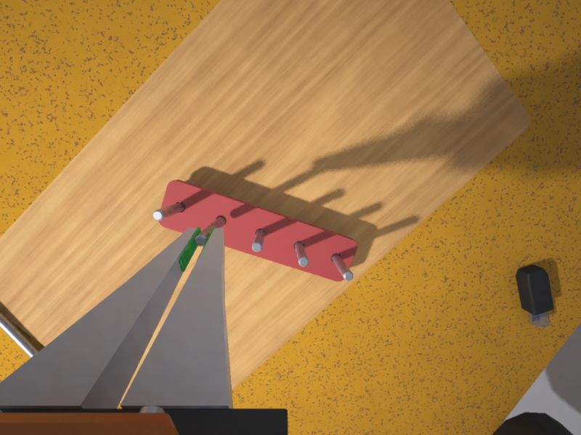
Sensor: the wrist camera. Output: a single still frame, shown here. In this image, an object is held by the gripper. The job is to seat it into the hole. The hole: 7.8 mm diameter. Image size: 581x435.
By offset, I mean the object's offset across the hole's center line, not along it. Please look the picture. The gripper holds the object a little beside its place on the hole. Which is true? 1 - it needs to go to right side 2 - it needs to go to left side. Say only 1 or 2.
2

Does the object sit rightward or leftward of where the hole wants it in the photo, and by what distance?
Rightward, 1.2 mm
